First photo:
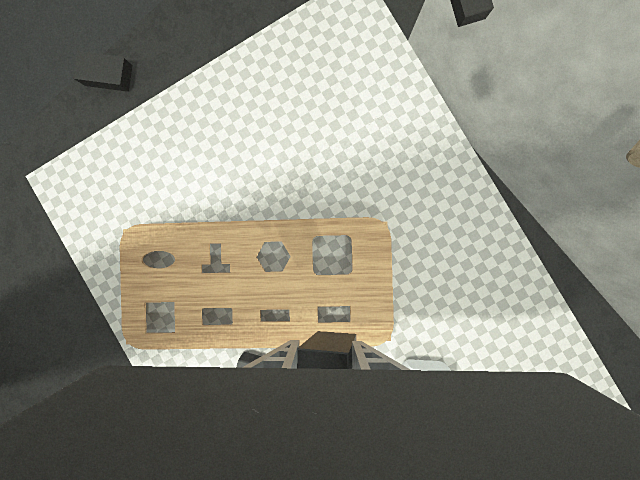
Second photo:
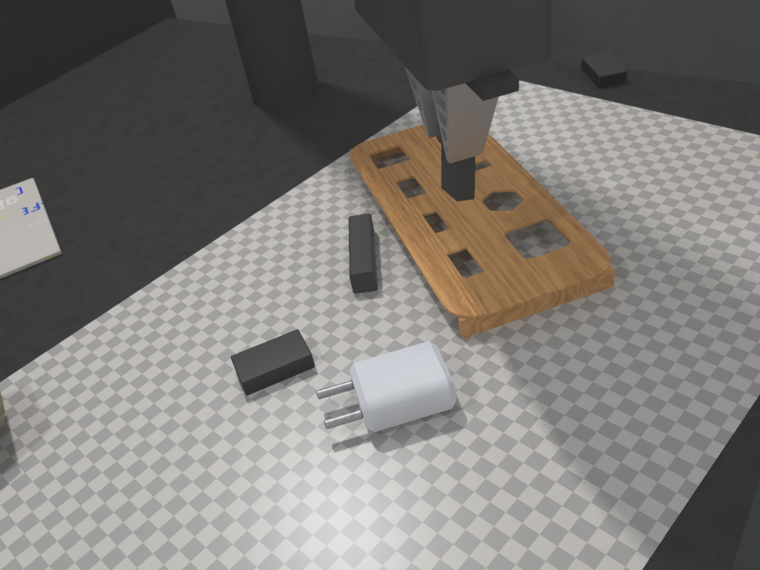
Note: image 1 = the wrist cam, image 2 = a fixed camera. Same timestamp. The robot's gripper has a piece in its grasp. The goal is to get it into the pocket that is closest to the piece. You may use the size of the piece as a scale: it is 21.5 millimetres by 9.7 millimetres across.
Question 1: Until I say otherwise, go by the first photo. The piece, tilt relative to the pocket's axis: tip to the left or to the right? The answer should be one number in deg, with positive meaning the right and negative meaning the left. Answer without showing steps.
11
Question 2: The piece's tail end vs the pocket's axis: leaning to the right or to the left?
Left
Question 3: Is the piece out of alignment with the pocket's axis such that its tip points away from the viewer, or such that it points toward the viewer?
Away
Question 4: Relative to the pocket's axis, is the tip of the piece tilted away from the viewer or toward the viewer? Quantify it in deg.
11° away
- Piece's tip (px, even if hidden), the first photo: (336, 341)
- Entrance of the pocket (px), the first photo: (334, 314)
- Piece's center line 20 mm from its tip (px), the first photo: (330, 351)
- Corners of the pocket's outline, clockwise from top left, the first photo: (317, 306), (350, 306), (350, 322), (317, 323)
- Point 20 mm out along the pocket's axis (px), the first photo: (335, 324)
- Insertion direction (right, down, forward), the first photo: [0.03, 0.00, 1.00]
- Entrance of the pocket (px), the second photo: (464, 261)
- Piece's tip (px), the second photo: (457, 194)
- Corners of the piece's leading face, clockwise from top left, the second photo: (442, 189), (458, 187), (473, 199), (456, 201)
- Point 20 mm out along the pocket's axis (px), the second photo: (462, 232)
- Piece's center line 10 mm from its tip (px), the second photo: (457, 175)
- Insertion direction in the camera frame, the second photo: [0.15, 0.76, 0.64]
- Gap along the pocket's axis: 44.3 mm
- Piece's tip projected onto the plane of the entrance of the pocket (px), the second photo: (464, 262)
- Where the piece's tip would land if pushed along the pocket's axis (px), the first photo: (334, 315)
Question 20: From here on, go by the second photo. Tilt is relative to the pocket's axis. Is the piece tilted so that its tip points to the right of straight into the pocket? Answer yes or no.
no
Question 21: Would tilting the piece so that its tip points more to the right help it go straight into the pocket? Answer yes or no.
yes
